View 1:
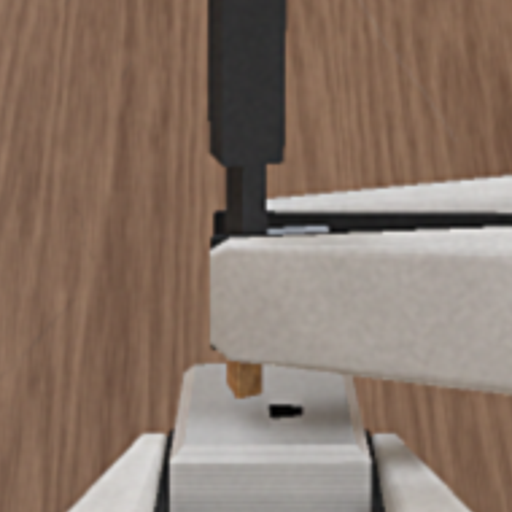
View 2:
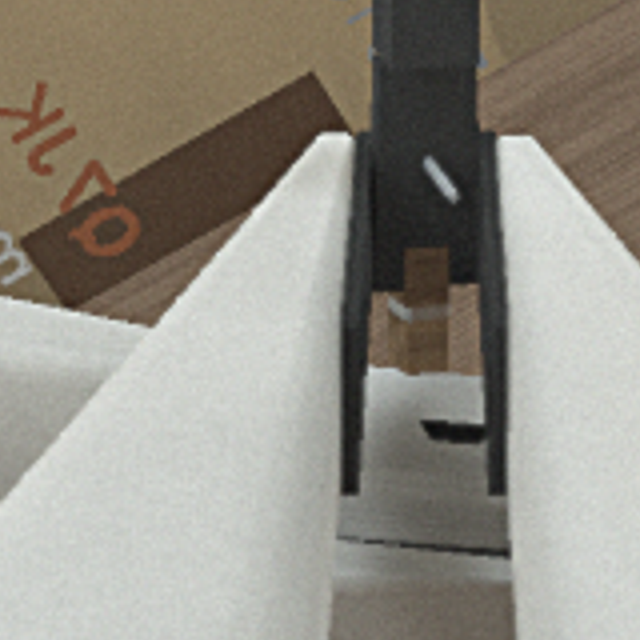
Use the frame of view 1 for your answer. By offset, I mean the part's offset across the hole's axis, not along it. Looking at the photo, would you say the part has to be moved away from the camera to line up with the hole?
Yes
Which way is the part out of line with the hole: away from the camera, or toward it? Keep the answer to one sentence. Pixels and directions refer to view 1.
It is out of line toward the camera.
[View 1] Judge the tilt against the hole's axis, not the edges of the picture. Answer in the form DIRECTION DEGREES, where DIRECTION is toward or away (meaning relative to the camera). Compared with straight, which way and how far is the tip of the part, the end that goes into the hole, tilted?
away 5
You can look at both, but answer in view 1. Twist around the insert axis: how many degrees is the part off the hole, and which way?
14°, counterclockwise
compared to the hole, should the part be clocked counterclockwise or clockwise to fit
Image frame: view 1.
clockwise
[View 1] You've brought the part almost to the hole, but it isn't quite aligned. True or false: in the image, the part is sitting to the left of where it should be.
True
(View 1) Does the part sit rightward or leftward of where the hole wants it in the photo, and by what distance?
Leftward, 3.9 mm
